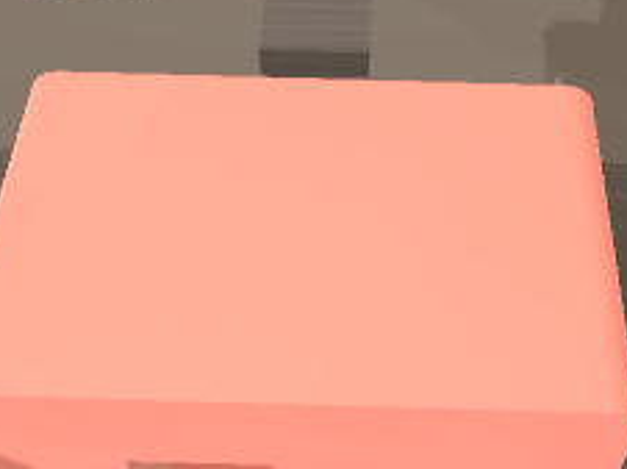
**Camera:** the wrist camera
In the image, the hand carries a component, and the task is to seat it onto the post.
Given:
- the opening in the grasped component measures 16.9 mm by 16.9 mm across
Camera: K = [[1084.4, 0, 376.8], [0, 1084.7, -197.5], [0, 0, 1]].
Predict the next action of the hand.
It's lined up and straight, so push it straight on.
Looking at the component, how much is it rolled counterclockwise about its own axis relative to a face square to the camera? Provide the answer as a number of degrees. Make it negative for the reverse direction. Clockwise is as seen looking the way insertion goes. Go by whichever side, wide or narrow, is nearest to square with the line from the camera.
3
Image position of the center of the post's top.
[315, 84]
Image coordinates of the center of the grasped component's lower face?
[317, 217]
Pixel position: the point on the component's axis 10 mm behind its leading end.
[307, 372]
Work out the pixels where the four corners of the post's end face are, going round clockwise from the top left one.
[258, 50], [369, 53], [368, 115], [264, 113]
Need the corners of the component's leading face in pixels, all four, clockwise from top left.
[30, 67], [594, 83], [530, 329], [110, 318]
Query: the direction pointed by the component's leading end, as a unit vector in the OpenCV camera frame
[0.02, -0.66, 0.76]
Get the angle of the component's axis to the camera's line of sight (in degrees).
62°
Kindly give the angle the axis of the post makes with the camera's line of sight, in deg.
56°
